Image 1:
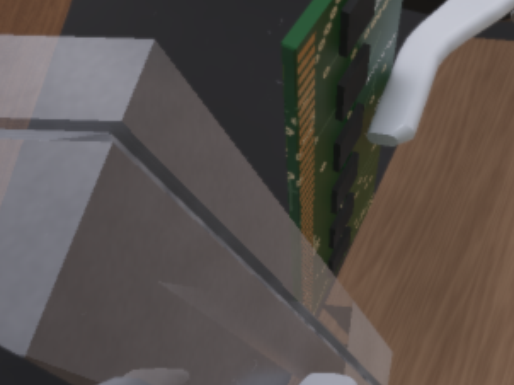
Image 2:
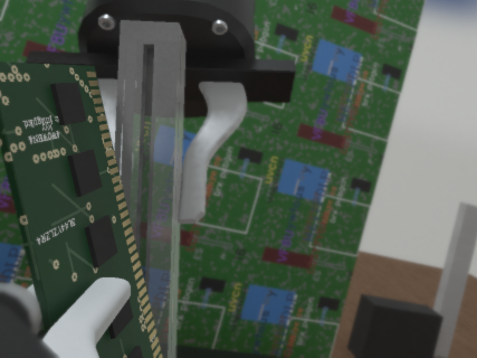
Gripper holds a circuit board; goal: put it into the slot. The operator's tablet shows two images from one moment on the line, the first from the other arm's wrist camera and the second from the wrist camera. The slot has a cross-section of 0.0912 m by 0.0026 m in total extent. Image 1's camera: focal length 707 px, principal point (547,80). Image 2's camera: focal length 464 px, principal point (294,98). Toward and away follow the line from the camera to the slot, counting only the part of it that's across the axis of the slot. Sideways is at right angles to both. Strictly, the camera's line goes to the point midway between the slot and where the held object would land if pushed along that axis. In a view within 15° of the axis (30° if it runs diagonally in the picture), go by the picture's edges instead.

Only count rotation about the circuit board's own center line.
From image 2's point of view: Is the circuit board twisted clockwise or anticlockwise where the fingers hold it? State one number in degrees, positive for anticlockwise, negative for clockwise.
14
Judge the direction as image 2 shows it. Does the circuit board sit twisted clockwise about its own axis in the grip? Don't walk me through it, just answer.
No
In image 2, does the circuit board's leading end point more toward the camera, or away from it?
Away
